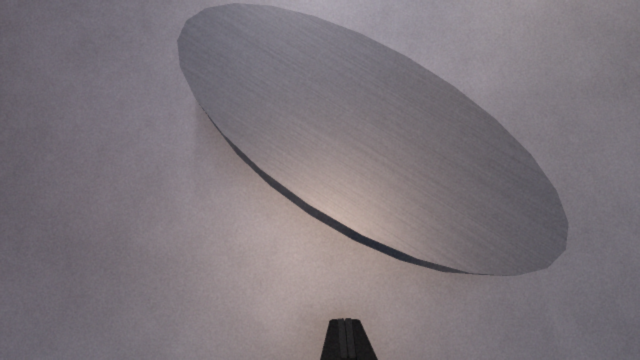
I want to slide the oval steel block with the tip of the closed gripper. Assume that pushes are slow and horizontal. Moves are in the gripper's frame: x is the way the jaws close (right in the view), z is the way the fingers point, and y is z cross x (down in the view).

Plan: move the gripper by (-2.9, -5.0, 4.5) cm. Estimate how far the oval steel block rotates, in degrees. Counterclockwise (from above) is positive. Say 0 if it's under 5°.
-13
